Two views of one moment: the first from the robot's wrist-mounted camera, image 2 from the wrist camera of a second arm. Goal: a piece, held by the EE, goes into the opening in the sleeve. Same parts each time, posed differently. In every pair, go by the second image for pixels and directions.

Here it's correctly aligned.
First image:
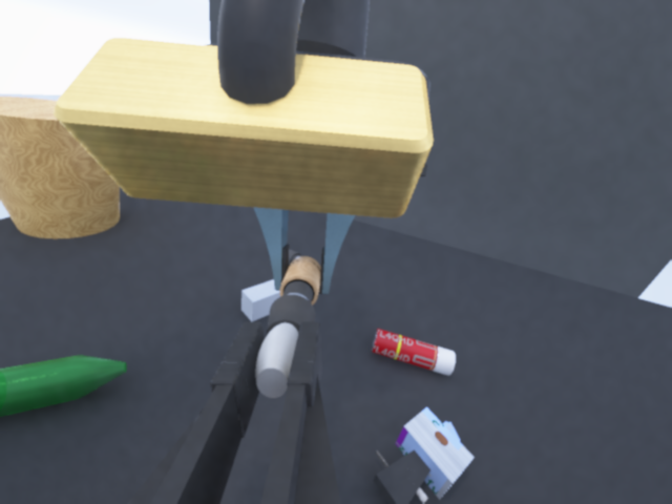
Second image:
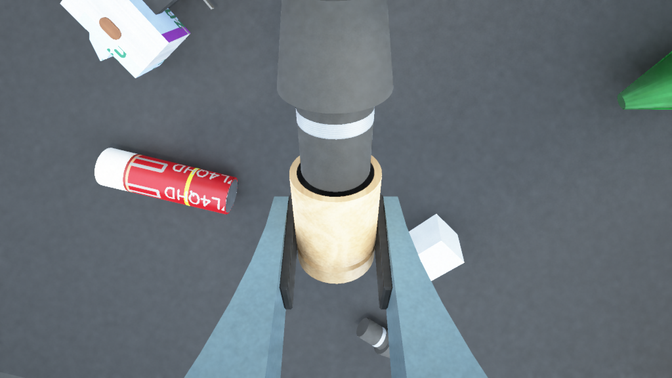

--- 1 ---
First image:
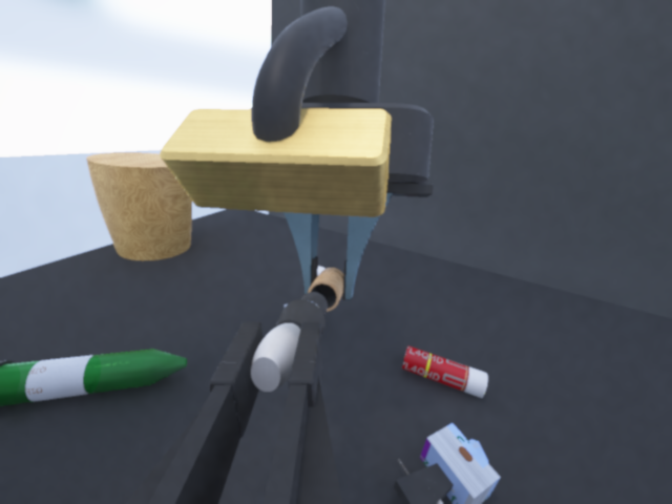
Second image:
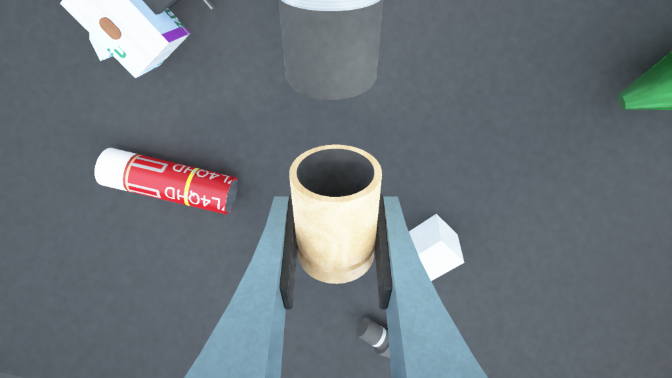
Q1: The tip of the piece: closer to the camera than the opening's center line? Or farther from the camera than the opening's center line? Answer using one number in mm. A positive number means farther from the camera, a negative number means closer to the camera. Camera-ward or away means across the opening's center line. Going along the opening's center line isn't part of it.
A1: -5.3

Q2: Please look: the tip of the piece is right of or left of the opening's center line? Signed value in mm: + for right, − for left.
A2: -0.6

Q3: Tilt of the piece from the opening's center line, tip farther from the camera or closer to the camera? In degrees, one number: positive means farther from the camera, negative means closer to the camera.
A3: 2.8
